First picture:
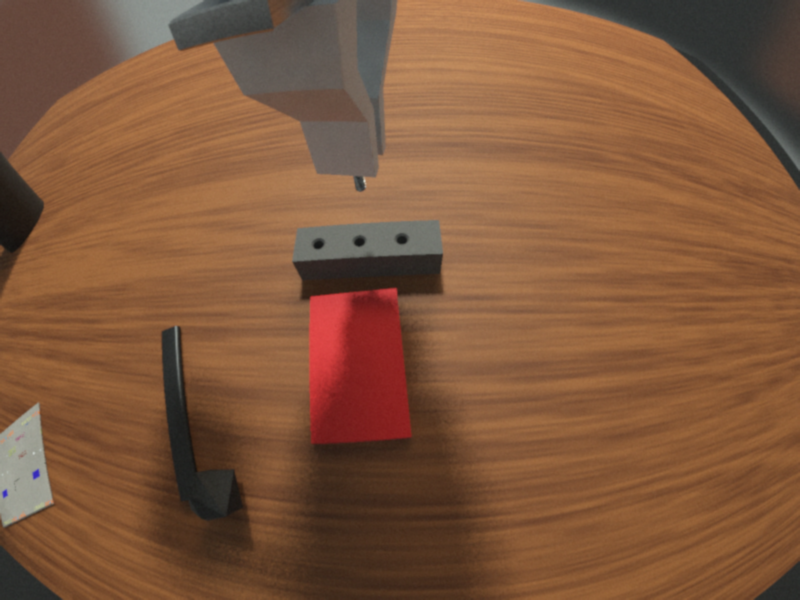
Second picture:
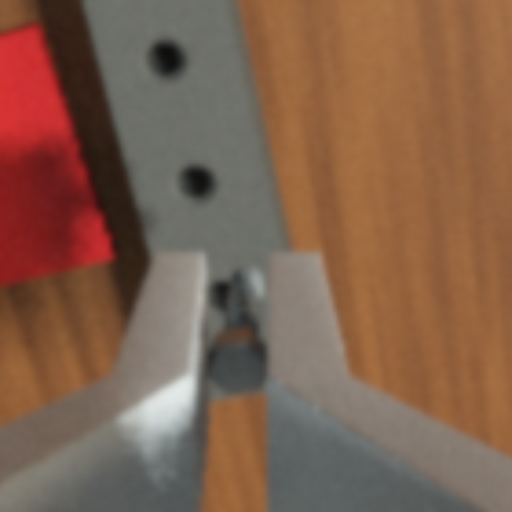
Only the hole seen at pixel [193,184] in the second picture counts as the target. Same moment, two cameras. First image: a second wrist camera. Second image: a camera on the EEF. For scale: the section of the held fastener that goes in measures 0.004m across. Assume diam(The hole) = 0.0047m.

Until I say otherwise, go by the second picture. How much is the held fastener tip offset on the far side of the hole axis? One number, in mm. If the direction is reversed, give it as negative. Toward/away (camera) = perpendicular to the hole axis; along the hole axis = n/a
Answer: 1.0
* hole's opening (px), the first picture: (359, 241)
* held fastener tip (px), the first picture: (360, 188)
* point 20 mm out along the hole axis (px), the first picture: (352, 209)
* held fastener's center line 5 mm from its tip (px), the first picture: (359, 179)
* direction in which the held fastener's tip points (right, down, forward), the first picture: [0.04, 0.41, 0.91]
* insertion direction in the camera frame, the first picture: [0.04, 0.43, 0.90]
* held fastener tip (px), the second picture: (246, 280)
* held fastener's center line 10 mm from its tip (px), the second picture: (242, 323)
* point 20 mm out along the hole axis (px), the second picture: (183, 252)
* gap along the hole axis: 23.8 mm
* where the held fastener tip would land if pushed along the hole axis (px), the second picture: (250, 197)
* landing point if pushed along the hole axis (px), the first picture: (367, 227)
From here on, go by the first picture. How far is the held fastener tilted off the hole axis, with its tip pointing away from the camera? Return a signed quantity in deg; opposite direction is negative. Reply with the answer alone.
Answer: 1
